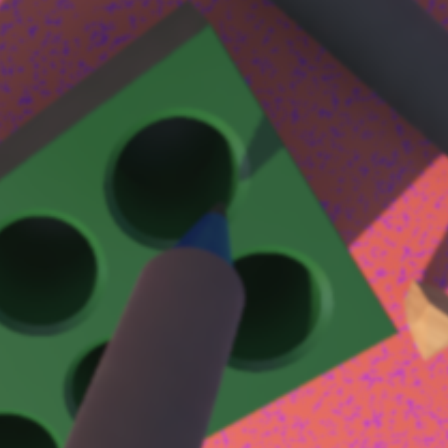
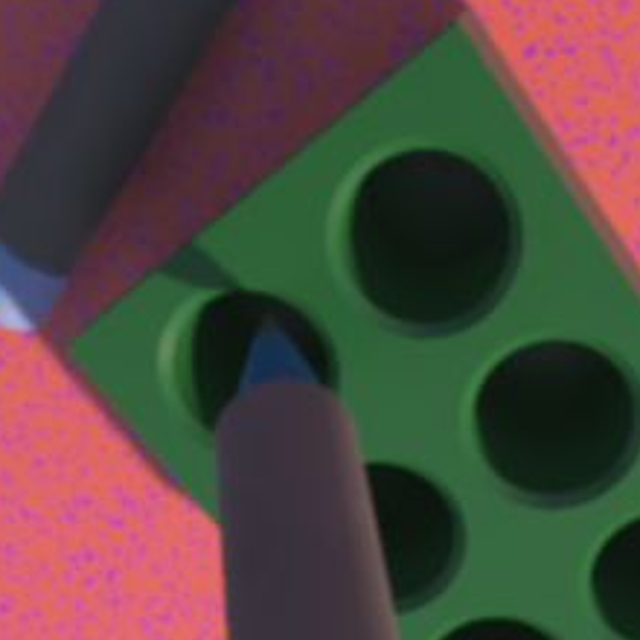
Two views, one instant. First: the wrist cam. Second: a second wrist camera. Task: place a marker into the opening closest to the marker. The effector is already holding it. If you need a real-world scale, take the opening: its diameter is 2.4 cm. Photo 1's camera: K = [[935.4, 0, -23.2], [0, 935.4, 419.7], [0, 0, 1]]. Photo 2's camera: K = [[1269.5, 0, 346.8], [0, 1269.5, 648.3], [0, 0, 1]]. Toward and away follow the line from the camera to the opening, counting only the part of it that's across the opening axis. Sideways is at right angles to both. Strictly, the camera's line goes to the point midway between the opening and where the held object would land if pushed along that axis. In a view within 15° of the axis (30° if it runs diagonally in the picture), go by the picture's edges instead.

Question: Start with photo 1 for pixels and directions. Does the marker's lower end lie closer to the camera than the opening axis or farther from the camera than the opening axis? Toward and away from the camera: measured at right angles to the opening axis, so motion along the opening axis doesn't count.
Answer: Farther
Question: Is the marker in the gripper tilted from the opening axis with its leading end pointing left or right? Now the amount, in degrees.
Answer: 18° right
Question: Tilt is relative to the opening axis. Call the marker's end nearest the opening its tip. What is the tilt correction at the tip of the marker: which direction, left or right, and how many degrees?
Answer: Left, 18°
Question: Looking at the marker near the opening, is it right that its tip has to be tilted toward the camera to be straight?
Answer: No
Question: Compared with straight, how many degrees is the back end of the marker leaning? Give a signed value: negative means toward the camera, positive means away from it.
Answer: +6°
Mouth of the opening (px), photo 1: (175, 182)
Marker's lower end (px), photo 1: (221, 206)
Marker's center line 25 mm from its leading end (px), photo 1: (196, 275)
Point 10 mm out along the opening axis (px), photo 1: (179, 196)
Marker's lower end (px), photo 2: (268, 320)
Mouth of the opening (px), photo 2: (248, 374)
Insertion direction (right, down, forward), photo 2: [0.12, -0.48, 0.87]
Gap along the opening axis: 2 mm
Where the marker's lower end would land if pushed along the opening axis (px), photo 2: (271, 316)
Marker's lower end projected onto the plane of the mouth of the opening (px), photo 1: (219, 203)
